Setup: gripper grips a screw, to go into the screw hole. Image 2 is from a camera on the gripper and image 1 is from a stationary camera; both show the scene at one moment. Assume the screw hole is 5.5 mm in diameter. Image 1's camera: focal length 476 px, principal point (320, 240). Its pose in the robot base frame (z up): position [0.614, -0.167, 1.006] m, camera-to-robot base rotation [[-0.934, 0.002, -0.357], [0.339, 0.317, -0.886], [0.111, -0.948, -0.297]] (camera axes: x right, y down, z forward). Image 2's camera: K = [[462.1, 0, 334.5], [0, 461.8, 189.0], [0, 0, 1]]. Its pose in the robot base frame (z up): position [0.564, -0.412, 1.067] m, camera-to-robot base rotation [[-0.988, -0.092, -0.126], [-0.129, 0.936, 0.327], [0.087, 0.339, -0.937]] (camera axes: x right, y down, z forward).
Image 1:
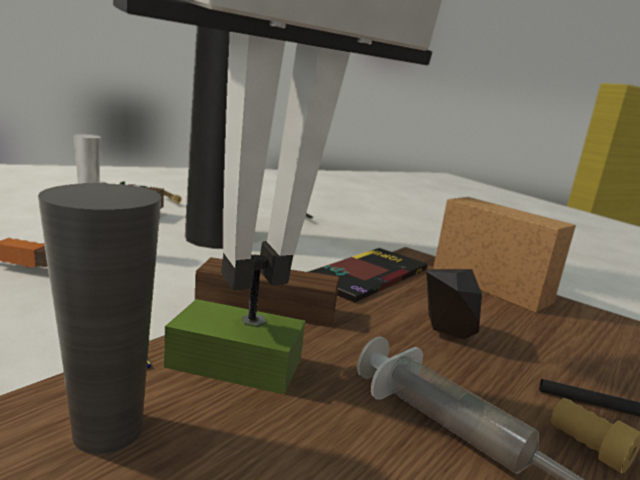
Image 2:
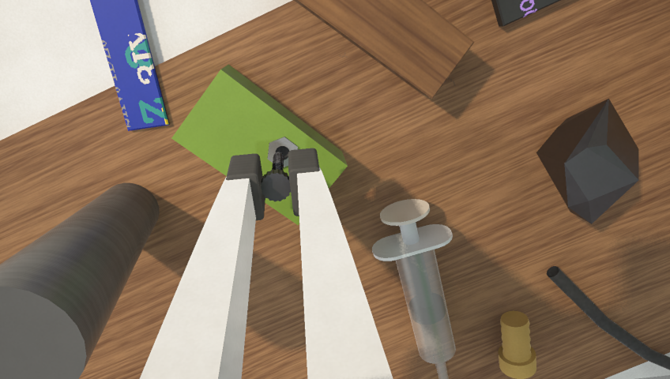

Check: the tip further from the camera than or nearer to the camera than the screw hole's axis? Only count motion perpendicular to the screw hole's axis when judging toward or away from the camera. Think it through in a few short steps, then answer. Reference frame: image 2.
Image 2: tip at (278, 156), screw hole at (282, 153)
Image 1: tip at (251, 319), screw hole at (253, 319)
Let g be the gap along the axis, d the offset away from image 2's camera, and s the offset to the right in image 2
s ≈ -1.3 mm
In image 2 it looks 1.5 mm out along the axis: 0.27 g + 0.96 d + 0.01 s = 1.5
In image 1 it looks -0.1 mm out along the axis: 0.89 g - 0.44 d + 0.12 s = -0.1
Solving: g = 0.7 mm, d = 1.4 mm
Answer: further

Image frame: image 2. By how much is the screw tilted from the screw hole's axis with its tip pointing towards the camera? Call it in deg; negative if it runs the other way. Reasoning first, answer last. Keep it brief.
If it were straight, the screw would be seen about 16° from end-on
It's seen about 18° from end-on
Its back end leans 18 - 16 = 2° further from the camera, so its tip points nearer to the camera
Answer: 2

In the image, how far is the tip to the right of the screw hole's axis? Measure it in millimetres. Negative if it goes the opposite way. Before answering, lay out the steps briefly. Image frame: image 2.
Tip at (278, 156), screw hole at (282, 153)
Gap along the axis ≈ 0.7 mm
Pushed straight in, it lands at (278, 156)
Its miss has a component of 3.6 px to the left
Scale that way ≈ 2.71 px/mm
Offset = 3.6 / 2.71 = 1.3 mm
Answer: -1.3
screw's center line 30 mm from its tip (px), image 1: (257, 260)
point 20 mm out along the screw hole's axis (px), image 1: (256, 280)
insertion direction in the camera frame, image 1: [-0.11, 0.95, 0.30]
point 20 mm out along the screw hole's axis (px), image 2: (281, 169)
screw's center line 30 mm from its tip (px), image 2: (276, 186)
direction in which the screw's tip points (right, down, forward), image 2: [-0.09, -0.37, 0.92]
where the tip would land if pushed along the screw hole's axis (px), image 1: (251, 320)

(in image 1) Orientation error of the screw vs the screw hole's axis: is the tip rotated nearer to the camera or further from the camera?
further

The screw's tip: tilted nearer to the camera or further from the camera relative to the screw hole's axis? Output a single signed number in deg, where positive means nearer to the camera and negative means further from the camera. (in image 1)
-2
